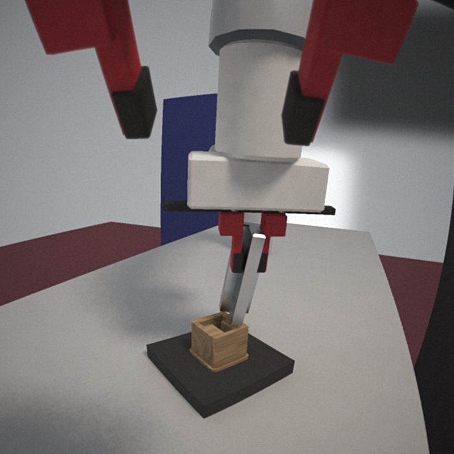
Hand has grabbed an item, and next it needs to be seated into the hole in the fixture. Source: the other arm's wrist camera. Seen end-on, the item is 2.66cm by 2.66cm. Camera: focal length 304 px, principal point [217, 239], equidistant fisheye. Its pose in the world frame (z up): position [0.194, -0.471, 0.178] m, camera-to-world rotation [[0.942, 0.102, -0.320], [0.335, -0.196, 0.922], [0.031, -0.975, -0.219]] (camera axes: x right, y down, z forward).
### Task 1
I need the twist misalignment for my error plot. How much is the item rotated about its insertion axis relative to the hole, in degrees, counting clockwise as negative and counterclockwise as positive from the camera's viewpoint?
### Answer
-30°
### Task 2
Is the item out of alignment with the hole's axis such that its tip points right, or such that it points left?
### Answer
Left
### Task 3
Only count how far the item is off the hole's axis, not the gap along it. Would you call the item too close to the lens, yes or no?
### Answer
No
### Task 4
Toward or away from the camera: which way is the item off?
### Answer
Away from the camera
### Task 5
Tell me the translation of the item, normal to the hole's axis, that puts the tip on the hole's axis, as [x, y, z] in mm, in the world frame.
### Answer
[-11.1, -7.3, 0.0]
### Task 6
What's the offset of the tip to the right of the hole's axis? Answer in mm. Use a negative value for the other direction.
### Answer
12.7
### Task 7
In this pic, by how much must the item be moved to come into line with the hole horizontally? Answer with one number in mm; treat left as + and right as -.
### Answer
+12.7 mm
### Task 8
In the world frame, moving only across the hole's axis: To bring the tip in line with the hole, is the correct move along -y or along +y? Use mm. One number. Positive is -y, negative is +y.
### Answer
7.3
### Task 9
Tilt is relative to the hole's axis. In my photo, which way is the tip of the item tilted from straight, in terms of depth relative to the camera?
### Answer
Away from the camera
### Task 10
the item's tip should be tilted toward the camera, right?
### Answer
yes
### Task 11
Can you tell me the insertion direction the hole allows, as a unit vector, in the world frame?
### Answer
[0.00, 0.00, -1.00]
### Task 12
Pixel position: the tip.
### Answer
[234, 316]
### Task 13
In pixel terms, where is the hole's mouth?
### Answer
[219, 324]
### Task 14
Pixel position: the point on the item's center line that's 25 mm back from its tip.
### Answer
[240, 293]
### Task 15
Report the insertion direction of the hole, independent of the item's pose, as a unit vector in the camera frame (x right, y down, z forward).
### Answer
[-0.03, 0.98, 0.22]
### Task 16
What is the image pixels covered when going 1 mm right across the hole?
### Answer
1.1
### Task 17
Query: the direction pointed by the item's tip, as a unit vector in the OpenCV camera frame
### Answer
[-0.17, 0.91, 0.39]
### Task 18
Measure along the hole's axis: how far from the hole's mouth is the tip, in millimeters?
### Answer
6.1 mm
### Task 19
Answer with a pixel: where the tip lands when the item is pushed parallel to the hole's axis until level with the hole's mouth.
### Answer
[234, 322]
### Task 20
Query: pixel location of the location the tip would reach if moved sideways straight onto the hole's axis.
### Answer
[220, 318]
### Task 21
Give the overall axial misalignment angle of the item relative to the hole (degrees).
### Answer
13 degrees
